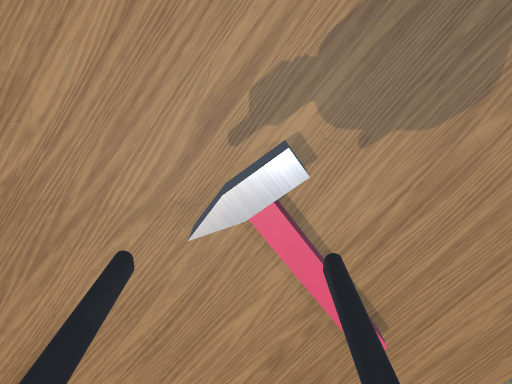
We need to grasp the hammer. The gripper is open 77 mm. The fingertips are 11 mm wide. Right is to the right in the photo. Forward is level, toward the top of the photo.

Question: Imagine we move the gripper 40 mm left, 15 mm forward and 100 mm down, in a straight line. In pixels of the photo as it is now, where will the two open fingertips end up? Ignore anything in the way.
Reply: (123, 160) and (236, 162)

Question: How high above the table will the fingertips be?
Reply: 7 mm

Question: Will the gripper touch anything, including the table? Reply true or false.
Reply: true
